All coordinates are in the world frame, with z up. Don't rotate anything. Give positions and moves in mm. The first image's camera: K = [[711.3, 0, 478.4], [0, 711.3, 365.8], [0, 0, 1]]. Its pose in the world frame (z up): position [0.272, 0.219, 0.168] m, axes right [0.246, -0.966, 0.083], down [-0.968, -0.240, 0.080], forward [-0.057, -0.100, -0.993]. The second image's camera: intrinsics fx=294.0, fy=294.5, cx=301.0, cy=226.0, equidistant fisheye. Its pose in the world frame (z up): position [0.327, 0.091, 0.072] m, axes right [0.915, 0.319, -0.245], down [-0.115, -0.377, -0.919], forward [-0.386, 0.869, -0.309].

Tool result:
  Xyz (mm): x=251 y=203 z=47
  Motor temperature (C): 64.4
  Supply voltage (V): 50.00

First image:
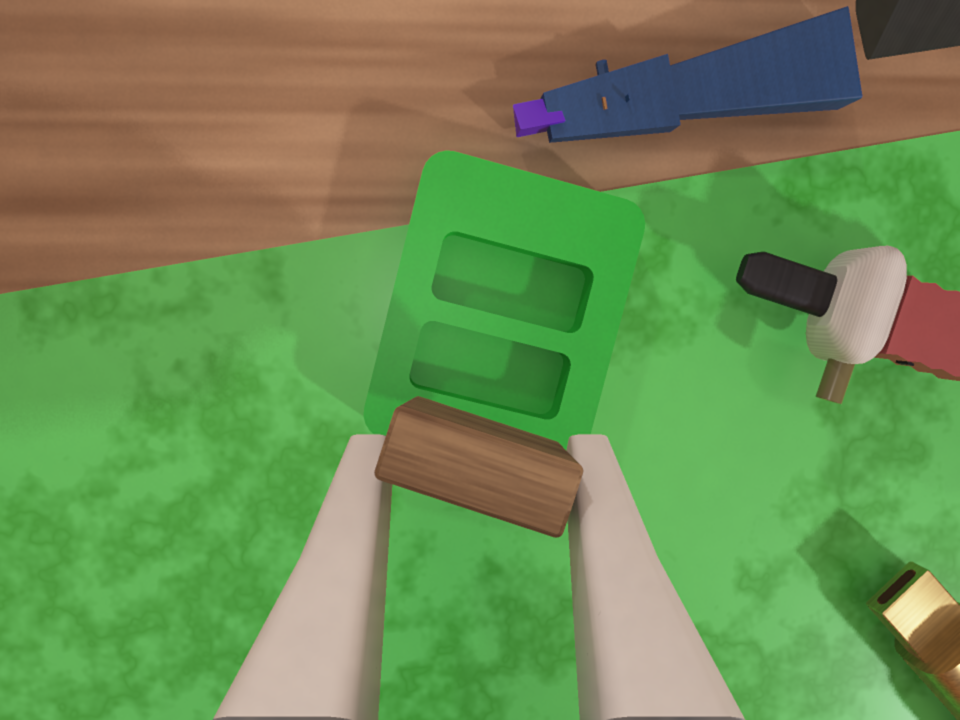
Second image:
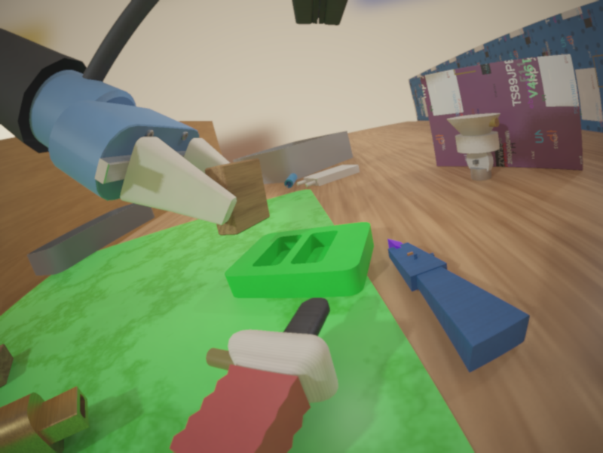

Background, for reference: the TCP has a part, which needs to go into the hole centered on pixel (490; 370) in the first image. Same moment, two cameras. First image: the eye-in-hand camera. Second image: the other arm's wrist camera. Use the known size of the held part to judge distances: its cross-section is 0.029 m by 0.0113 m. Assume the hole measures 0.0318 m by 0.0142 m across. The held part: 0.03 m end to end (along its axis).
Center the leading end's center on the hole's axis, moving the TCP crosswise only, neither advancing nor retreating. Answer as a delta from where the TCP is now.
x=14 y=0 z=0
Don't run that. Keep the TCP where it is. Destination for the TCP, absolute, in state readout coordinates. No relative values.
x=251 y=203 z=47
